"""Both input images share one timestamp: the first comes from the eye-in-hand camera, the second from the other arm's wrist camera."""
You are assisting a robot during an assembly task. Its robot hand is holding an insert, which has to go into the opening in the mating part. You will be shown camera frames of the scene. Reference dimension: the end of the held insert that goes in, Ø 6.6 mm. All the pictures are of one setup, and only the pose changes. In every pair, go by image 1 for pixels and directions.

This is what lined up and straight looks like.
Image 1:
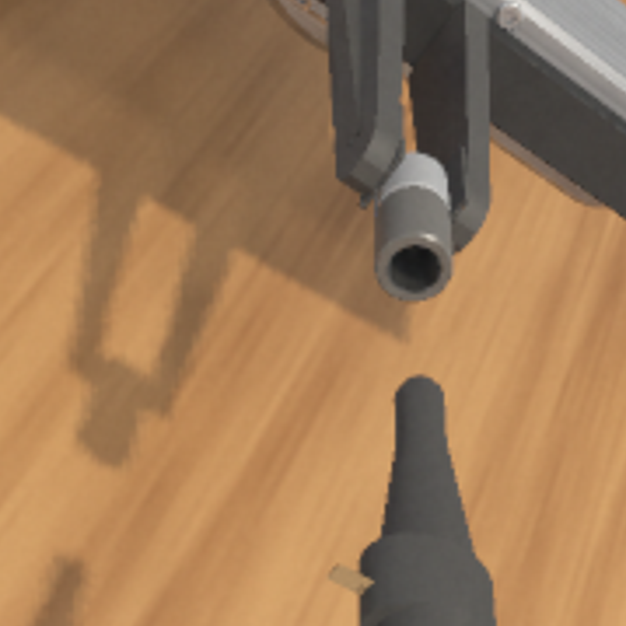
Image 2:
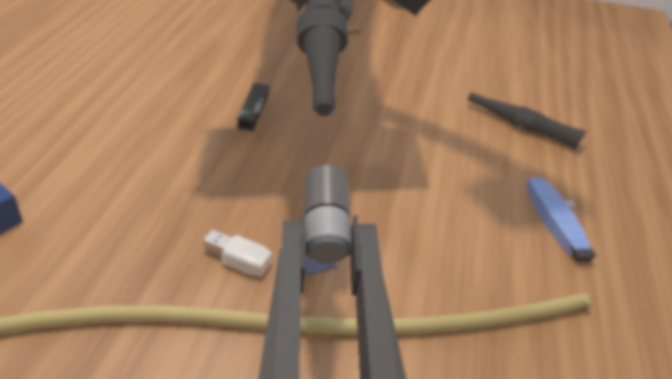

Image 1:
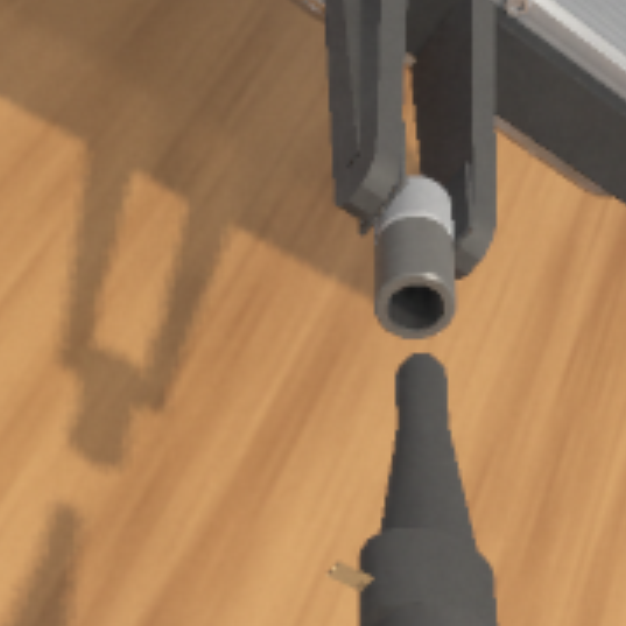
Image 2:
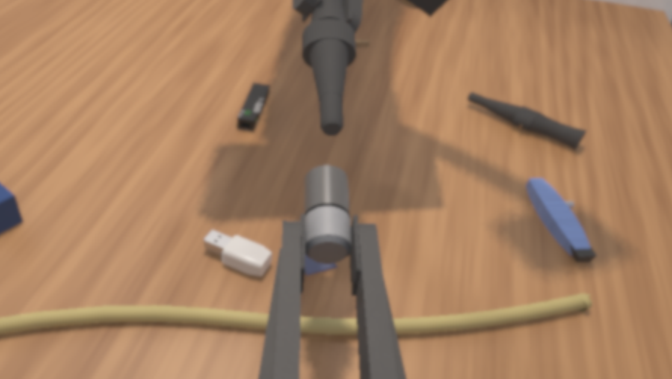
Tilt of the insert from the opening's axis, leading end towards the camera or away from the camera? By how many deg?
0 degrees
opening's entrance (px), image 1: [415, 308]

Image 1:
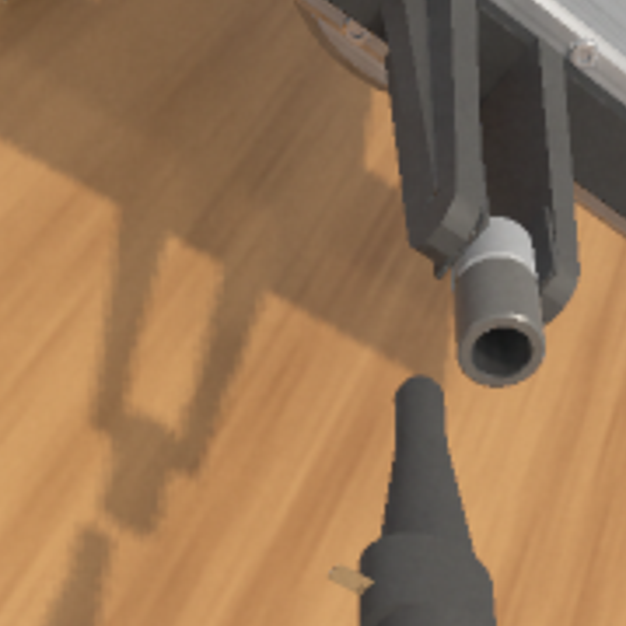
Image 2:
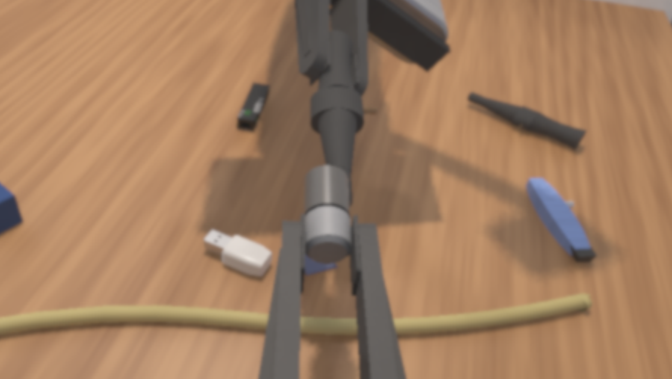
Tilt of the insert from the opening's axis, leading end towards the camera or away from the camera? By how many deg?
0 degrees
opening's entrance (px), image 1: [501, 353]

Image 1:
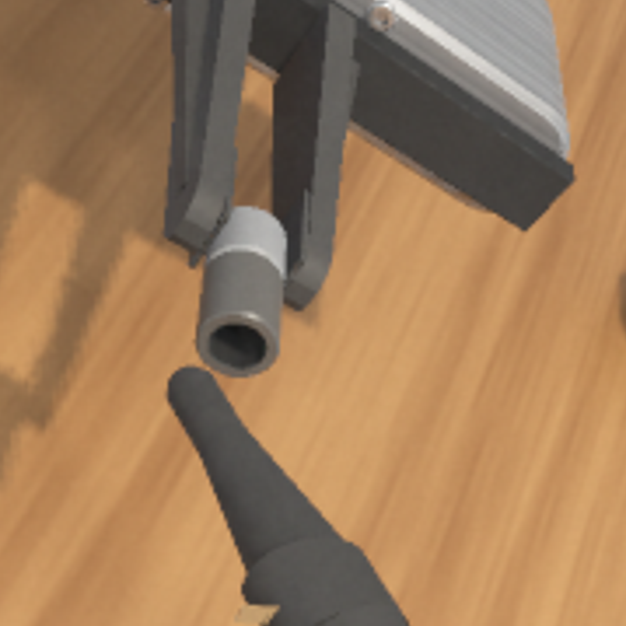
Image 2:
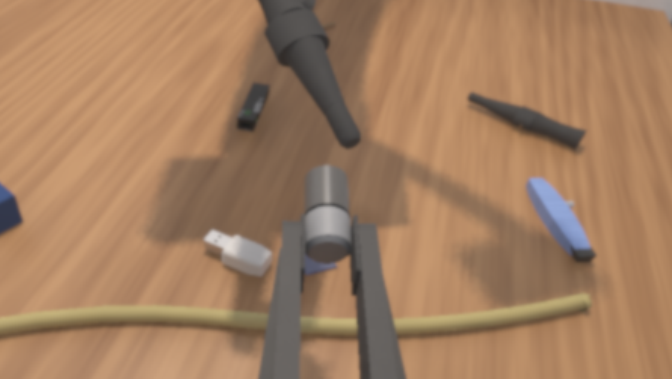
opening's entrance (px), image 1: [237, 347]

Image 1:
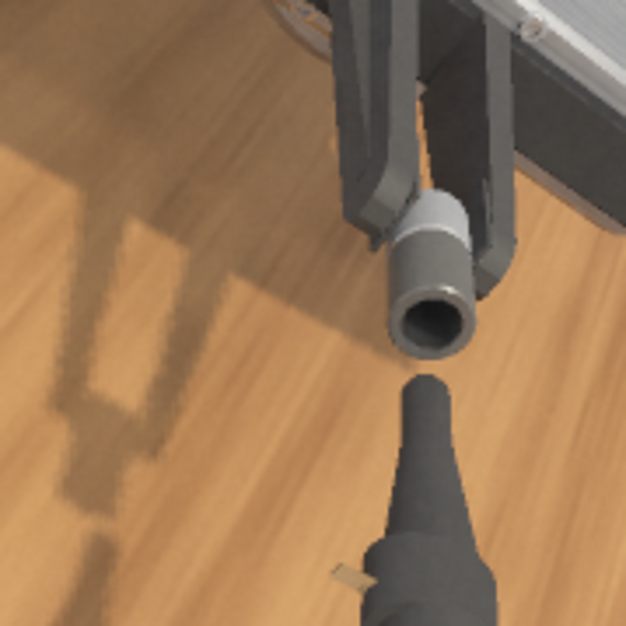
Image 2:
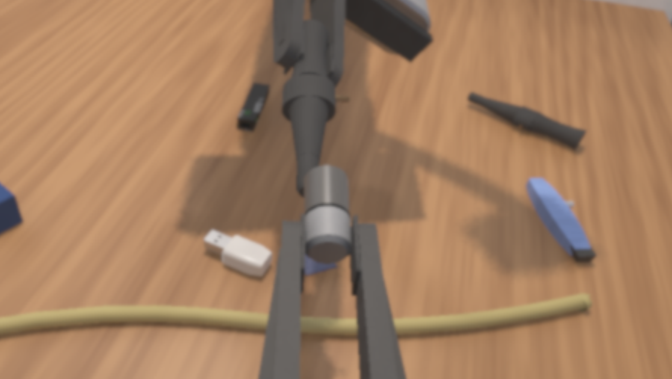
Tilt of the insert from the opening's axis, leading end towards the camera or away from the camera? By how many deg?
0 degrees
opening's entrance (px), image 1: [431, 325]
